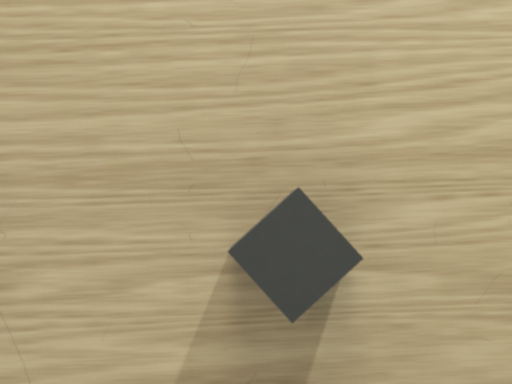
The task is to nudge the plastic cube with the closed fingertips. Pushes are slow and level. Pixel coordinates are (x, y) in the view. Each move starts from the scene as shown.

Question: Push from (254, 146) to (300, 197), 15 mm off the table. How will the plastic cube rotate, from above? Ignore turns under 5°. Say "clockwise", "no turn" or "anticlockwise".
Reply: clockwise

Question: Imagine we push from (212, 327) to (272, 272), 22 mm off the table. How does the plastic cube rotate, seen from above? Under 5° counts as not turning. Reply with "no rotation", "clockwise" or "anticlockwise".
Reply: no rotation

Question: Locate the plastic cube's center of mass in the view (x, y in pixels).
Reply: (292, 251)

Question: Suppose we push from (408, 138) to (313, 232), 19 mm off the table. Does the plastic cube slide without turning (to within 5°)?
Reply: Yes.

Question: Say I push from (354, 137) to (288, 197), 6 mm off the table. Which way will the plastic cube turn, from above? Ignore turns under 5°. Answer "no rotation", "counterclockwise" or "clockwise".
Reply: counterclockwise

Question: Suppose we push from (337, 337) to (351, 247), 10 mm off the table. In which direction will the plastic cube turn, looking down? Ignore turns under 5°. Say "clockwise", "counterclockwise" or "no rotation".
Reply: counterclockwise

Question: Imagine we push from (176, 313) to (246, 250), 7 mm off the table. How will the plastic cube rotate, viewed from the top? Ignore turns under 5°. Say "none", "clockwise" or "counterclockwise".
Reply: clockwise

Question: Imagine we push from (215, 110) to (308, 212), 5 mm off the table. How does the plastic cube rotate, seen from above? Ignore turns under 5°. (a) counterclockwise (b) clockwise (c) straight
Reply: b

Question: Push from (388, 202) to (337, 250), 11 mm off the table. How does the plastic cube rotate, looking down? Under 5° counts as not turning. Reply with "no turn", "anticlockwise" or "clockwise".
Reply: clockwise

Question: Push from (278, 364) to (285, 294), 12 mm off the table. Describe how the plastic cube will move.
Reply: It slides along with almost no turn.
